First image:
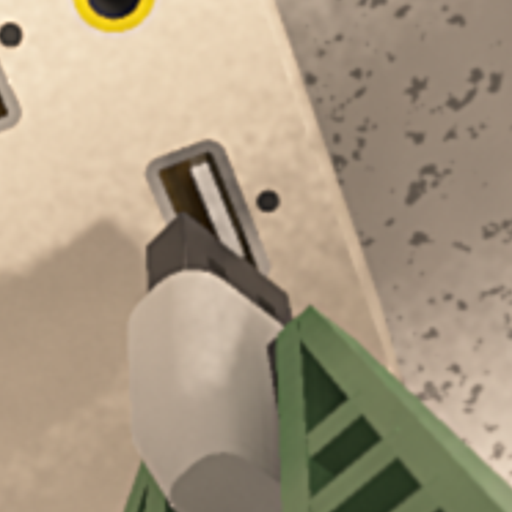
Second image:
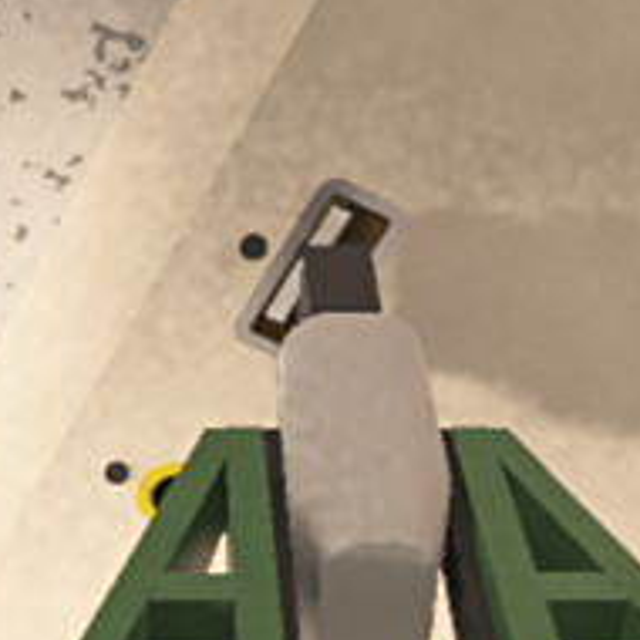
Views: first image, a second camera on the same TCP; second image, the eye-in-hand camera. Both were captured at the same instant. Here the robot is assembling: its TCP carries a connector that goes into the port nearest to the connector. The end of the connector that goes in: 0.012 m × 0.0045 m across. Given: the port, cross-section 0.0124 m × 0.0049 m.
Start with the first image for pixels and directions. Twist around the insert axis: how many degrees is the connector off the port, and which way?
27°, counterclockwise
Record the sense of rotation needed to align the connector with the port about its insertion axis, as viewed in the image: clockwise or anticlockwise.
clockwise
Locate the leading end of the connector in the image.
(217, 270)
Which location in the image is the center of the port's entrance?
(209, 221)
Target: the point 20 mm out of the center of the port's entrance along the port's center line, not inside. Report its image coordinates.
(225, 346)
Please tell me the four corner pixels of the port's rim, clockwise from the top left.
(156, 170), (211, 149), (259, 270), (206, 289)
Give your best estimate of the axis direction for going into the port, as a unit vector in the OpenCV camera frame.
[0.00, -0.60, 0.80]
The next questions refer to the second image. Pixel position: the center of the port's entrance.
(318, 276)
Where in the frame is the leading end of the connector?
(331, 322)
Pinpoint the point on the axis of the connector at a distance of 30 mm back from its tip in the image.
(371, 604)
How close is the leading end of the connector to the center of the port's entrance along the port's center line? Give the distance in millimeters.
7 mm
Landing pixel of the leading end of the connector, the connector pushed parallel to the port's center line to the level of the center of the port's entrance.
(323, 268)
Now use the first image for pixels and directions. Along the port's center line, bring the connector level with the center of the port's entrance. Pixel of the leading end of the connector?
(211, 228)
